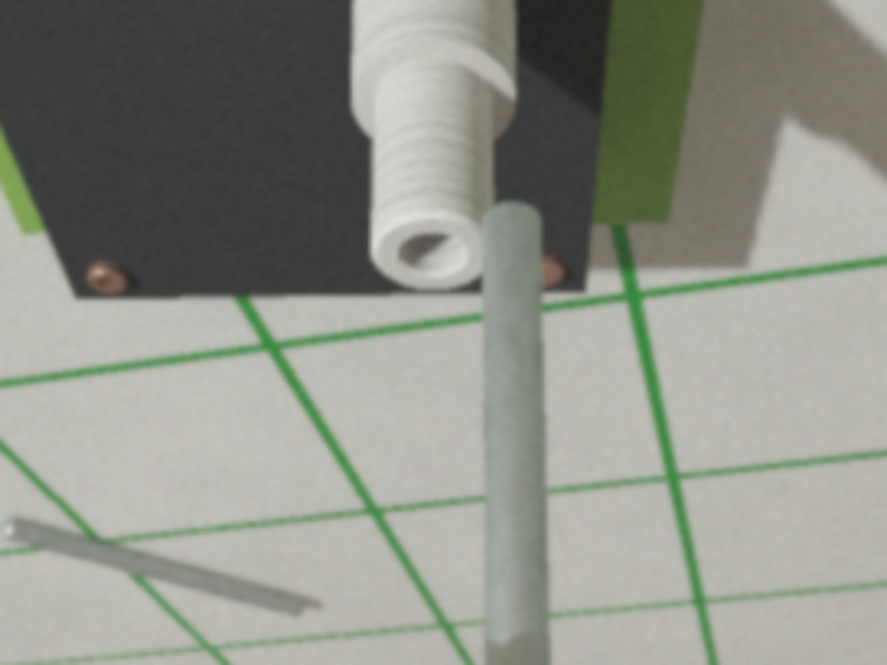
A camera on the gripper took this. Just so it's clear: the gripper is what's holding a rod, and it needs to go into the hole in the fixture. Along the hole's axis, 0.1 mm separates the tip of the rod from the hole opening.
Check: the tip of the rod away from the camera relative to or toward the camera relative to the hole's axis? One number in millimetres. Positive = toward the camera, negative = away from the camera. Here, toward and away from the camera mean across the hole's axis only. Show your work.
Leading end at (511, 214), hole at (432, 255)
Gap along the axis ≈ 0.1 mm
Pushed straight in, it lands at (511, 213)
Its miss has a component of 41.8 px toward the camera
Scale that way ≈ 7.9 px/mm
Offset = 41.8 / 7.9 = 5.3 mm
Answer: 5.3
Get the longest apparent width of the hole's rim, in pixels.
65 px
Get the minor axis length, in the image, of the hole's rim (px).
40 px
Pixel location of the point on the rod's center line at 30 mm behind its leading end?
(516, 557)
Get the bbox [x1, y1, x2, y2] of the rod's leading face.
[491, 201, 531, 227]
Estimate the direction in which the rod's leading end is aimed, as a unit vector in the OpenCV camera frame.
[0.00, -0.94, 0.34]
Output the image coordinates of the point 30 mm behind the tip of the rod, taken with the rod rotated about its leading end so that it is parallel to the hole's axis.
(516, 557)
